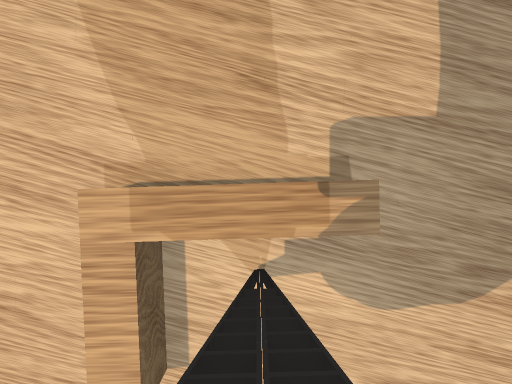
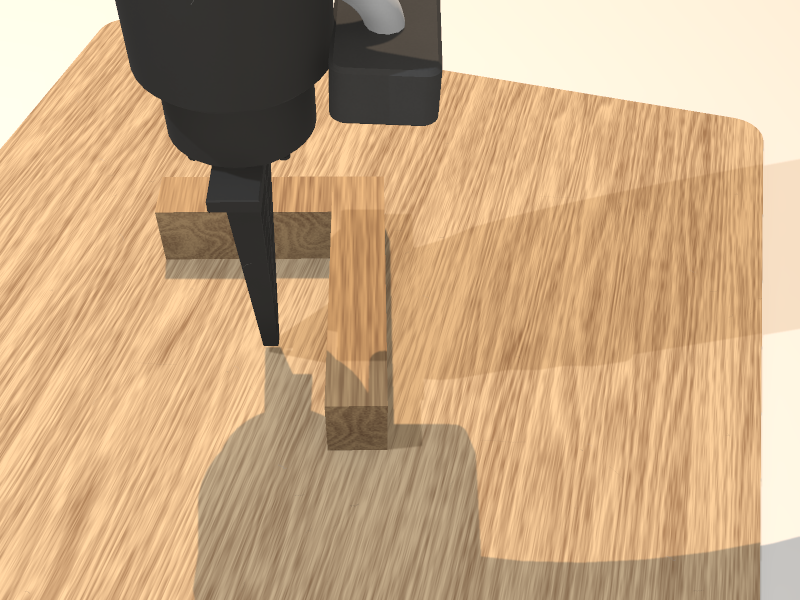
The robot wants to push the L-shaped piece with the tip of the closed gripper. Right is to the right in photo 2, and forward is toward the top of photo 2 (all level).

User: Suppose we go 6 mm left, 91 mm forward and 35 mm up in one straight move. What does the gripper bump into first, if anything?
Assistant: The L-shaped piece
